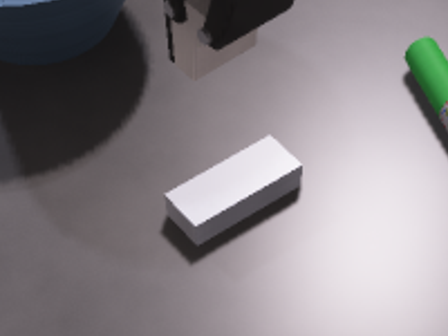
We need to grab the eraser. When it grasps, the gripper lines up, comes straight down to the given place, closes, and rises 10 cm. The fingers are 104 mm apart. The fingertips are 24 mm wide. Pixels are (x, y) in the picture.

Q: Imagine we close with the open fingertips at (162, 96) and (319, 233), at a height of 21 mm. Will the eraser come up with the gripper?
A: No
